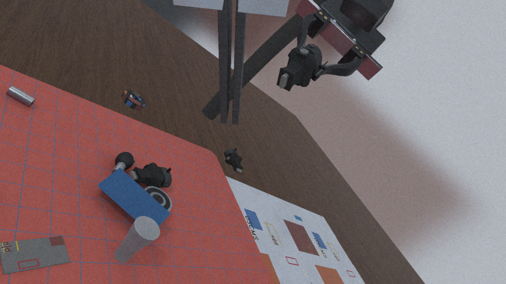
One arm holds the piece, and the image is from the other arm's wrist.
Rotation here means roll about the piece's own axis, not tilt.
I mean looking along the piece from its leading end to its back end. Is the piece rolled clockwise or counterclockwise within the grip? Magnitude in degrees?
Counterclockwise, 21°

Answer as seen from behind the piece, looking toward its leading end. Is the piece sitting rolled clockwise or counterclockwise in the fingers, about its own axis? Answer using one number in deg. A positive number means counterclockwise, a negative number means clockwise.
-21

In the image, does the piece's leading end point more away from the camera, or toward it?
Toward

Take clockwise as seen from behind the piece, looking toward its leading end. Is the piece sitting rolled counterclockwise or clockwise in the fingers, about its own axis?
Clockwise

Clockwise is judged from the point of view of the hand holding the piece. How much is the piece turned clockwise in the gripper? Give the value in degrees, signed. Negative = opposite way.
21
